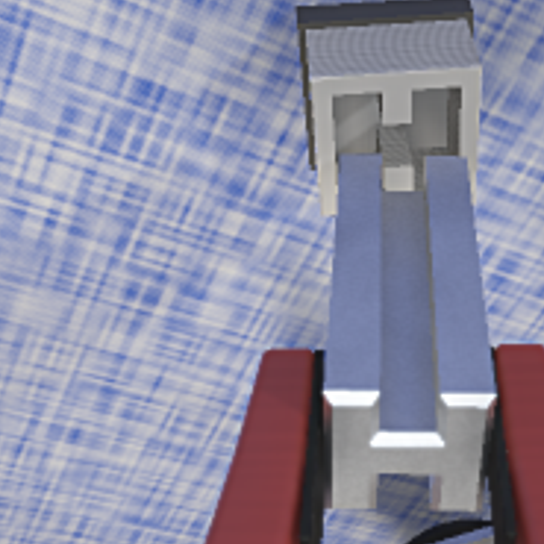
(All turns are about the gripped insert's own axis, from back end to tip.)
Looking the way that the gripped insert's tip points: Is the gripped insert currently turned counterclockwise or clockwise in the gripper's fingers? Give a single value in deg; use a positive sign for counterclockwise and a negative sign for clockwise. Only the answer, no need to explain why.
-3
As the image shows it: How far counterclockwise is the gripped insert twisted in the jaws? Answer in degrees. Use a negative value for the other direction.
-3
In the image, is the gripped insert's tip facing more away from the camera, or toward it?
away
